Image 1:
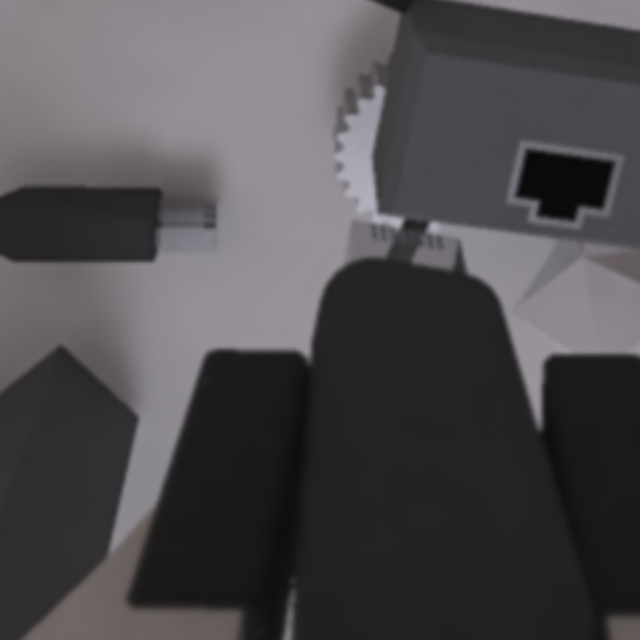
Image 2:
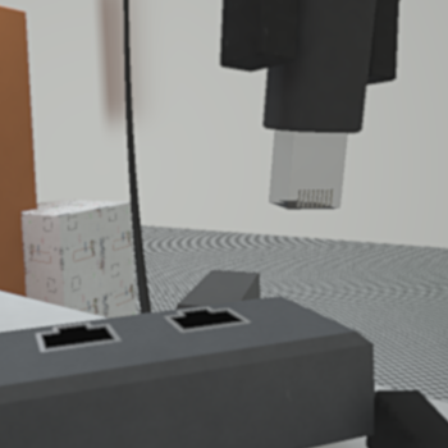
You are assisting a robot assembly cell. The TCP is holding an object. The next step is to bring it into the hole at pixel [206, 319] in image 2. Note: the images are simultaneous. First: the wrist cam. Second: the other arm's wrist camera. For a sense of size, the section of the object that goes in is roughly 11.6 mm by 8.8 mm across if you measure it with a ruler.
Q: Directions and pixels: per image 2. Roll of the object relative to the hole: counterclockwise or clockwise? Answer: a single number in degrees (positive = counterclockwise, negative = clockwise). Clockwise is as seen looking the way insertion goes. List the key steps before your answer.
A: Across its tip, its midline runs from (277, 206) to (329, 205)
Matched to the hole, that would run from (277, 206) to (328, 205)
So it's rolled about 1° clockwise
So: -1

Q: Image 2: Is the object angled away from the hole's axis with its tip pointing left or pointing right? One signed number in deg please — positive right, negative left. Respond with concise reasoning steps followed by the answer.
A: Tip at (303, 205)
30 mm back along its center line: (317, 52)
If it were straight, that would be at (298, 54)
The difference has a component of 18.0 px right
At about 5.58 px/mm, that's 18.0 / 5.58 = 3.2 mm
Its rear end leans asin(3.2 / 30) = 6° that way, so its tip points left
So: -6

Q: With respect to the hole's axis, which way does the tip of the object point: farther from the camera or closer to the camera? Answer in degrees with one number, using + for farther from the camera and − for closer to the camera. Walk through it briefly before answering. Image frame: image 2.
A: Tip at (303, 205)
30 mm back along its center line: (317, 52)
If it were straight, that would be at (298, 54)
The difference has a component of 2.7 px closer to the camera
At about 1.1 px/mm, that's 2.7 / 1.1 = 2.5 mm
Its rear end leans asin(2.5 / 30) = 5° that way, so its tip points farther from the camera
So: 5

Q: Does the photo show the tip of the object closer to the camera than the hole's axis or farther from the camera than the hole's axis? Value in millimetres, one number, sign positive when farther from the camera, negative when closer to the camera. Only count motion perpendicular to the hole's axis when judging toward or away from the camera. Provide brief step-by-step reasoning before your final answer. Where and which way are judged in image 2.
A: Image 2: tip at (303, 205), hole at (206, 319)
Image 1: tip at (399, 257), hole at (565, 179)
Let g be the gap along the axis, d the offset away from image 2's camera, and s the offset to the right in image 2
s ≈ 18.7 mm
In image 2 it looks 22.1 mm out along the axis: 0.94 g + 0.33 d - 0.03 s = 22.1
In image 1 it looks -19.4 mm across the axis (right is positive): -0.92 d - 0.4 s = -19.4
Solving: g = 19.6 mm, d = 13.0 mm
So: 13.0

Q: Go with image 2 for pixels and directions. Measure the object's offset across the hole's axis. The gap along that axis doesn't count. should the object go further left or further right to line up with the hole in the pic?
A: further left

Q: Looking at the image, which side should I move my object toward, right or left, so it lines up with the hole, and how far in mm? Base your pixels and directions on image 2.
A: Left, 18.7 mm

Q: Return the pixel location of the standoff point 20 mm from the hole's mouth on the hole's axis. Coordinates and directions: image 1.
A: (608, 272)

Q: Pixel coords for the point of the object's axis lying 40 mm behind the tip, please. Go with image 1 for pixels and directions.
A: (429, 531)

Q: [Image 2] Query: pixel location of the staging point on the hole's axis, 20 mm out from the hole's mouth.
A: (202, 212)

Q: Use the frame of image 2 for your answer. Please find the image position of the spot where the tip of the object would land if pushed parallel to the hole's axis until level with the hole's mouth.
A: (307, 302)

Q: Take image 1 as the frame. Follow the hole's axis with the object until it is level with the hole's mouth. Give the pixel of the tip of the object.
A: (387, 166)
